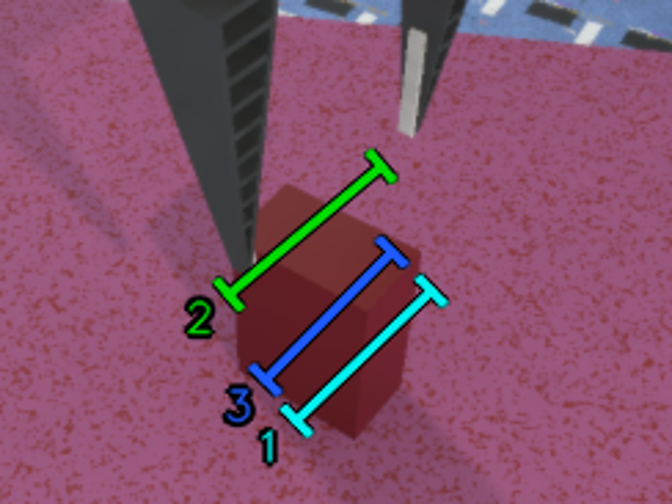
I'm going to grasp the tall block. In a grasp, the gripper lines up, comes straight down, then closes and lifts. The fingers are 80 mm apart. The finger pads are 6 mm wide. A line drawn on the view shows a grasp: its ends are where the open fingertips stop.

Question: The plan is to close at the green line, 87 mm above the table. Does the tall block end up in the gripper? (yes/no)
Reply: no
